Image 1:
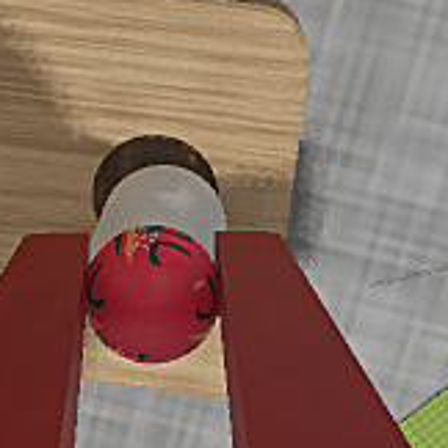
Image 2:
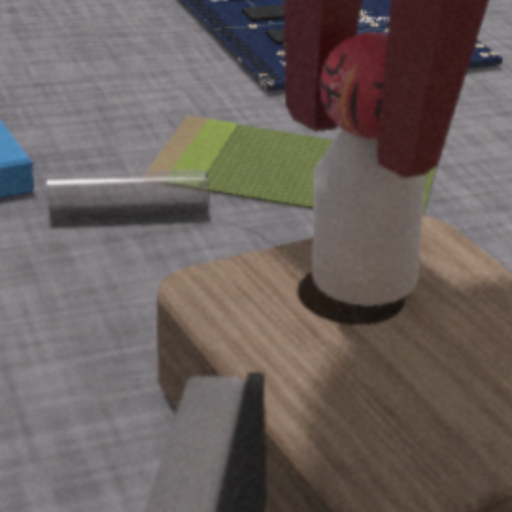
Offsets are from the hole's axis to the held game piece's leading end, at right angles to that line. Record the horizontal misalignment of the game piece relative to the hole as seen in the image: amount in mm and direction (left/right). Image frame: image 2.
1.6 mm right
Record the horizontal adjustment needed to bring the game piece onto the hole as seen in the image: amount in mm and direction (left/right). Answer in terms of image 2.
1.6 mm left
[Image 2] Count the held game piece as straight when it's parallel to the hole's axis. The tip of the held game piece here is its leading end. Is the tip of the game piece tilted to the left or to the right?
The tip is tilted to the right.
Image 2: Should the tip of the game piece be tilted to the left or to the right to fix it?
The tip should be tilted to the left.
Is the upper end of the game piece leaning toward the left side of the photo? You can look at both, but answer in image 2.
Yes
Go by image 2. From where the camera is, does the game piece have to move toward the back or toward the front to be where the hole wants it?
front
